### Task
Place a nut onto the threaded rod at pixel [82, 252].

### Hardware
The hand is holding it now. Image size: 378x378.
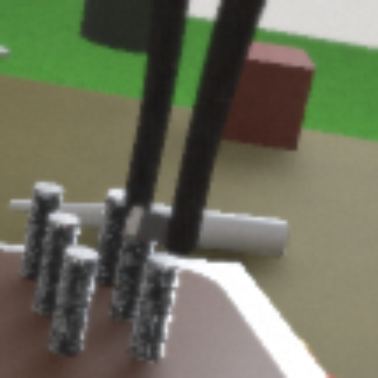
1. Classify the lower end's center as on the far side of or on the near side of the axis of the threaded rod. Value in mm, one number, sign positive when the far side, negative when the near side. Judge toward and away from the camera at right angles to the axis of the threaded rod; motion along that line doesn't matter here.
3.4
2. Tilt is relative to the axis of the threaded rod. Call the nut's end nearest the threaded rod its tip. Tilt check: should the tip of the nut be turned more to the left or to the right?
right
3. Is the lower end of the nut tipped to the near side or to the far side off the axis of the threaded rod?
Near side
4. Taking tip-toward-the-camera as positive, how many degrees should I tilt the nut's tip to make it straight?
-20 degrees
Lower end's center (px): x=155, y=244
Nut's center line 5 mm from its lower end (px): x=164, y=215
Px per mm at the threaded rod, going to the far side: 2.1
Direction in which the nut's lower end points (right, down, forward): [-0.29, 0.96, 0.02]
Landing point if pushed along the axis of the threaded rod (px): x=152, y=258
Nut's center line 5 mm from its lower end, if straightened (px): x=161, y=216
